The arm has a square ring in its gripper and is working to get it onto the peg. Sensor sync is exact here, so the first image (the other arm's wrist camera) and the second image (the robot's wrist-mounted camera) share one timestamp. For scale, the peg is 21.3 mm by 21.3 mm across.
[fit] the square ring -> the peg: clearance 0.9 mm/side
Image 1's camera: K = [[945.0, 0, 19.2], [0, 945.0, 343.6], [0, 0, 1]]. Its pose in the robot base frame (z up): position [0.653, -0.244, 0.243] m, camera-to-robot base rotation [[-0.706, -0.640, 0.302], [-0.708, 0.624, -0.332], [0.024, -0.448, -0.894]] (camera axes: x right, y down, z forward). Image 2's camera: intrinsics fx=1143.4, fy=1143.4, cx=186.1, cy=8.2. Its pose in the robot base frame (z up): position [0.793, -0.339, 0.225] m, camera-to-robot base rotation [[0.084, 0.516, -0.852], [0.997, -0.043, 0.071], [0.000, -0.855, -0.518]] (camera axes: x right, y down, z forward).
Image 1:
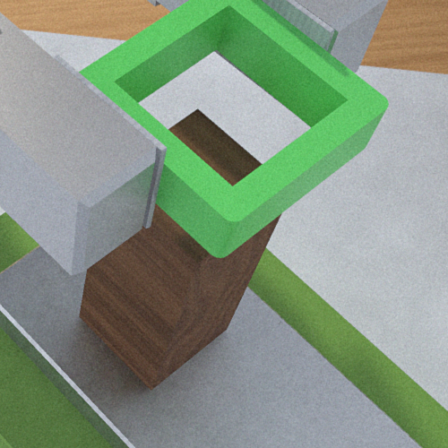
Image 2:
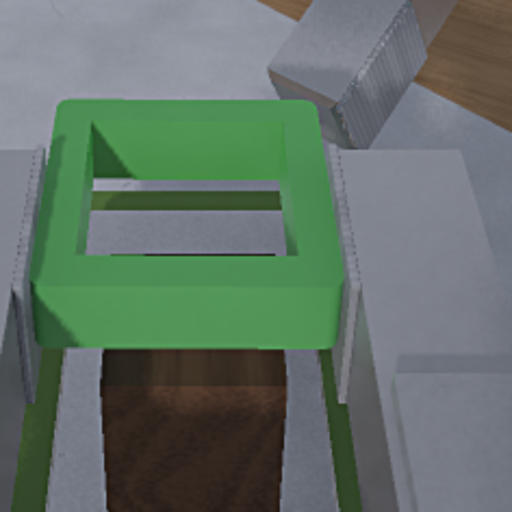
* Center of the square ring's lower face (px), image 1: (217, 132)
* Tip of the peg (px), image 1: (197, 182)
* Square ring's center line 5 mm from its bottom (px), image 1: (224, 110)
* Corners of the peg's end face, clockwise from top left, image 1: (102, 174), (197, 108), (292, 190), (197, 263)
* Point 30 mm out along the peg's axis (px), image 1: (242, 43)
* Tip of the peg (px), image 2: (193, 315)
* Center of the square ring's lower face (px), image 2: (186, 244)
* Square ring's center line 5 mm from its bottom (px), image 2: (186, 211)
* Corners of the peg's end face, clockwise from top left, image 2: (110, 254), (275, 254), (287, 386), (99, 386)
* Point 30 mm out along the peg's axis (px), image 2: (194, 116)
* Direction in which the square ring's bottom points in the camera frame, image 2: [-0.01, 0.86, 0.52]
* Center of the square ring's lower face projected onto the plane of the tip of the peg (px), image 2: (186, 315)
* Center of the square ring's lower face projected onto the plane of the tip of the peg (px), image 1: (201, 180)

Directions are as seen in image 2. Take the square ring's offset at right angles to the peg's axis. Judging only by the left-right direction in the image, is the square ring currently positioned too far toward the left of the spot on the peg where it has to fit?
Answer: Yes

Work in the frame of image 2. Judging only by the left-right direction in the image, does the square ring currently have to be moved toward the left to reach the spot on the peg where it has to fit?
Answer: No

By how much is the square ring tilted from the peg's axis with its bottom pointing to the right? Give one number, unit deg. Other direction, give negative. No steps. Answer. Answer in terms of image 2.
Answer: 0

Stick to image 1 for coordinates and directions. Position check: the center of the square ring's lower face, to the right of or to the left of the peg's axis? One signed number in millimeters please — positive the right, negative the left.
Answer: 1

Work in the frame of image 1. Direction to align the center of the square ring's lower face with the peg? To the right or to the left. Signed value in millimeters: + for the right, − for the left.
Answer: -1
